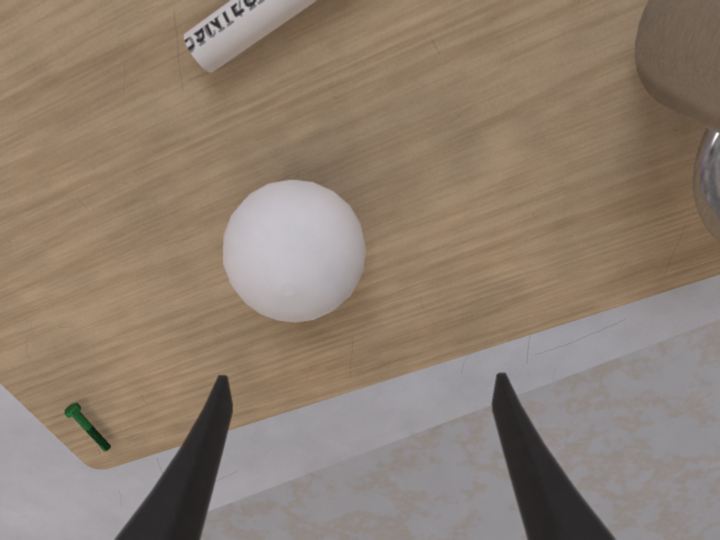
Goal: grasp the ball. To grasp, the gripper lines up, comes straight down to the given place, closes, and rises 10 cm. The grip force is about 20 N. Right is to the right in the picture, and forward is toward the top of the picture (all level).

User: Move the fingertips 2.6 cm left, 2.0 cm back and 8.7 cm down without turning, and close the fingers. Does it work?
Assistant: Yes

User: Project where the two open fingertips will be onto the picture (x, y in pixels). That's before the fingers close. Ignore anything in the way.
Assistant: (217, 279) and (380, 278)

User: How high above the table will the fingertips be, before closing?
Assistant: 3.2 cm
